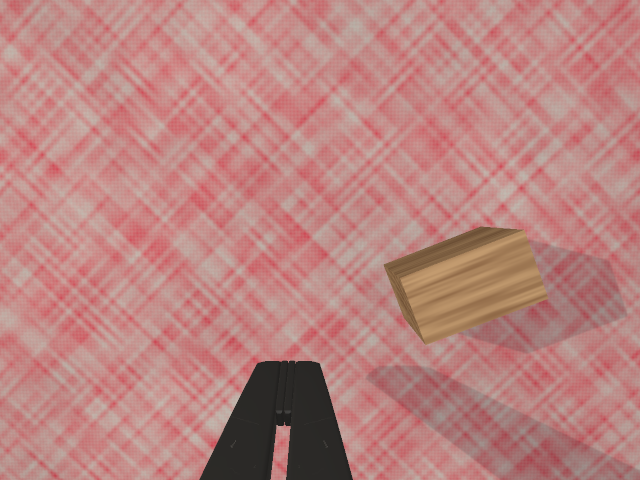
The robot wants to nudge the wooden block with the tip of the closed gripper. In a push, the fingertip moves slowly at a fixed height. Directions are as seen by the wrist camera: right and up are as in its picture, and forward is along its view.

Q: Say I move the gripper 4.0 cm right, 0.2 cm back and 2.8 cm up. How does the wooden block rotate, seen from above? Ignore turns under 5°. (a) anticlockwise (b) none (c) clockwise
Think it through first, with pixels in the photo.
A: The push goes from (289, 367) to (422, 277).
In the photo, it goes mostly right.
The center of mass is at (456, 279). Projected to the push's height, it's at (467, 285).
The push's line passes above the center of mass.
Pushing right, above the center of mass, turns it clockwise.
Answer: c

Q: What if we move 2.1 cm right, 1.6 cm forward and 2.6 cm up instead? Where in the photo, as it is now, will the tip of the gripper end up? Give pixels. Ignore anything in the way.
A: (352, 275)

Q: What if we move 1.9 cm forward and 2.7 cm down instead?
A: (294, 421)
